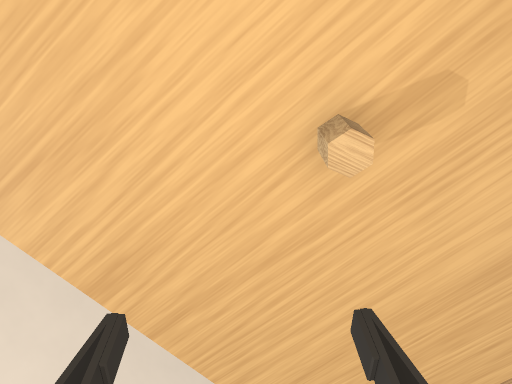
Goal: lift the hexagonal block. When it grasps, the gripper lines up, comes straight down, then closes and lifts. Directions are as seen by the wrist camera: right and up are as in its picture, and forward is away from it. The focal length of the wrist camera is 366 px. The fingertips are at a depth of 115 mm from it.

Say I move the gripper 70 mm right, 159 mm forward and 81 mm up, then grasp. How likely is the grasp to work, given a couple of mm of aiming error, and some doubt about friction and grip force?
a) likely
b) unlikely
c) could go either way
a

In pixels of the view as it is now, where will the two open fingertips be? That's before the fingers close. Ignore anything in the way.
(296, 138) and (388, 138)
